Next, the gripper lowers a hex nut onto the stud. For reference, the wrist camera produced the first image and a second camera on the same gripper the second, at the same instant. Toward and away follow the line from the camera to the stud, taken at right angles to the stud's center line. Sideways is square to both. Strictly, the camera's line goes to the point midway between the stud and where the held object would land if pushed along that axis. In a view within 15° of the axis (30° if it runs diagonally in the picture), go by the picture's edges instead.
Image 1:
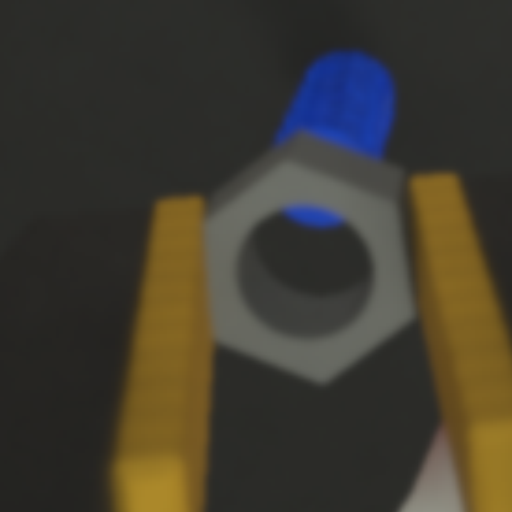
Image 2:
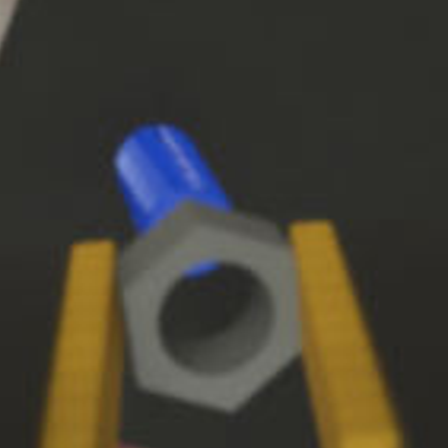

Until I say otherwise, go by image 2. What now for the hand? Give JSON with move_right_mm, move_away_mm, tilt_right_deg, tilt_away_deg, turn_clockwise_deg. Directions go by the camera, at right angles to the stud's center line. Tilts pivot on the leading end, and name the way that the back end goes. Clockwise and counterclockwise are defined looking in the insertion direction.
{"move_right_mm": 1.0, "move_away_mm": 0.3, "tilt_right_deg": 0, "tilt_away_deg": 0, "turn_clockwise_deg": 0}
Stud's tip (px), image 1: [319, 176]
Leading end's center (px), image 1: [318, 233]
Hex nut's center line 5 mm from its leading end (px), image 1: [305, 272]
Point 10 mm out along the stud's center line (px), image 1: [294, 244]
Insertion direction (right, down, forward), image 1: [0.07, -0.14, 0.99]
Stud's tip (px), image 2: [191, 232]
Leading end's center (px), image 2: [200, 285]
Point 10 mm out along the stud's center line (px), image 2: [221, 289]
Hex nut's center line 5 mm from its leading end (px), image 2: [216, 318]
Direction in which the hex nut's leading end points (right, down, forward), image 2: [-0.24, -0.13, 0.96]
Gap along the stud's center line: 9 mm
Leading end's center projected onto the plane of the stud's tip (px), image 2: [175, 235]
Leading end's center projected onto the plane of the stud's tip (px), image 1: [338, 174]
